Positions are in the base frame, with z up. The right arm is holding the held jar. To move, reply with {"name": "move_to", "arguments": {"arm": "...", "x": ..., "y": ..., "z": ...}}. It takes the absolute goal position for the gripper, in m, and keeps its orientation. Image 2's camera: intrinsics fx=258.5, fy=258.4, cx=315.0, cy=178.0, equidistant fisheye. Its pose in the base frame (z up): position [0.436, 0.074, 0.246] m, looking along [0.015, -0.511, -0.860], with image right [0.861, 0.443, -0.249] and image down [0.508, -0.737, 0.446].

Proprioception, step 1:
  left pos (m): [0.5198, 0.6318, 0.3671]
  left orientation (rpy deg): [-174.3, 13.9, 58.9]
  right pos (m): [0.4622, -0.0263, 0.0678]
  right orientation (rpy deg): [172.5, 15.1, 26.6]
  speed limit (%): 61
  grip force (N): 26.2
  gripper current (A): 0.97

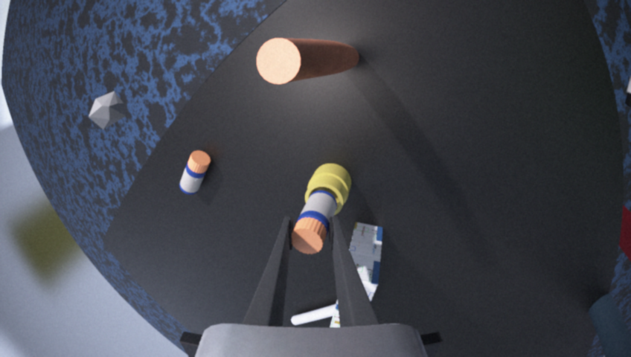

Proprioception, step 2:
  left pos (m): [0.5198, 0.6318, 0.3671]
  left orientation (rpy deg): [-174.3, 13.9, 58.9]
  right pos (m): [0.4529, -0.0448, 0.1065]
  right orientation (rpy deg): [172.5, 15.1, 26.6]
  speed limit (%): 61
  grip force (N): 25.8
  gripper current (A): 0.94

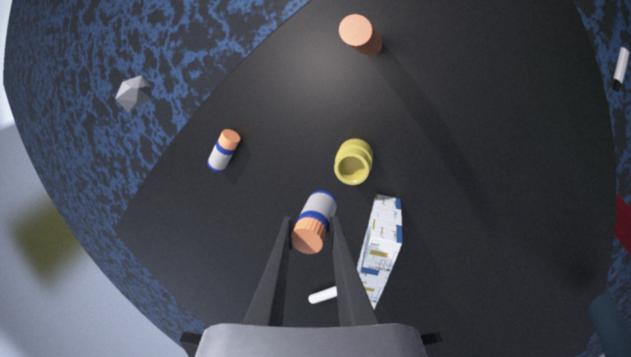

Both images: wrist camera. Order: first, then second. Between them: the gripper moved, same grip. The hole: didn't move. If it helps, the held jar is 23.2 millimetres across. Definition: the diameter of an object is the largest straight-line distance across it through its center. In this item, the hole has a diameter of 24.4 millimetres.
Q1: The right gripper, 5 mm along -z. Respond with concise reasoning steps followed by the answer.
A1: Now at [0.4529, -0.0448, 0.1065]
Move by [0.0000, 0.0000, -0.0050]
x: 0.4529 + 0.0000 = 0.4529
y: -0.0448 + 0.0000 = -0.0448
z: 0.1065 - 0.0050 = 0.1015
Answer: {"name": "move_to", "arguments": {"arm": "right", "x": 0.4529, "y": -0.0448, "z": 0.1015}}

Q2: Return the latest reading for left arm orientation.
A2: [-174.3, 13.9, 58.9]
